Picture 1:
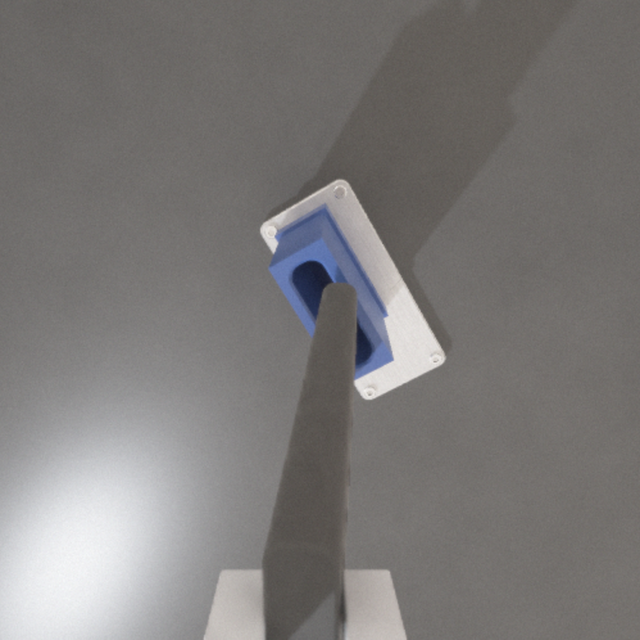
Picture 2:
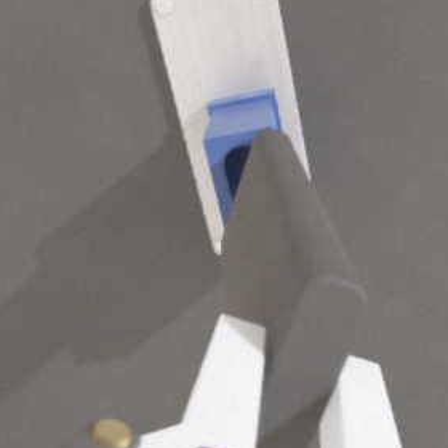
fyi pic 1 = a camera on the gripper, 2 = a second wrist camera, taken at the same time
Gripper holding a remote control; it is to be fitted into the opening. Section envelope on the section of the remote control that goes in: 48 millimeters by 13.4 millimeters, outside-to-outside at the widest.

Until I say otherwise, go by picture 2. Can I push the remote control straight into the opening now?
No. Tilt the remote control's back end 4° left, pivoting on its leading end. Twist it 31° counterclockwise, as seen from its back end. Shift the remote control 8.4 mm away from the camera. Then slide it straight in.
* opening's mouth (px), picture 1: (332, 315)
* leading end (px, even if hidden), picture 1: (339, 339)
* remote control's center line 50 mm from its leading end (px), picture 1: (330, 405)
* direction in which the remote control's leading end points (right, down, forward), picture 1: [0.11, -0.34, 0.93]
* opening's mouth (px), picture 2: (255, 215)
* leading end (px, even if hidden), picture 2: (255, 196)
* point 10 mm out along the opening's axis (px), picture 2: (255, 224)
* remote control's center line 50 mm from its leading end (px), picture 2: (265, 244)
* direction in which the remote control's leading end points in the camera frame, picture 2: [-0.12, -0.46, 0.88]
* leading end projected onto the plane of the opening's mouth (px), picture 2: (255, 192)
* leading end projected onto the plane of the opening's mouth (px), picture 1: (338, 334)
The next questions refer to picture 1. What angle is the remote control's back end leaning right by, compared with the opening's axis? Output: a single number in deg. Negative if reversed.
-4
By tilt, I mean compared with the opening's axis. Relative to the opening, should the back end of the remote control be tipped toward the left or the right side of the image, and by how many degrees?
Toward the right side, 4 degrees
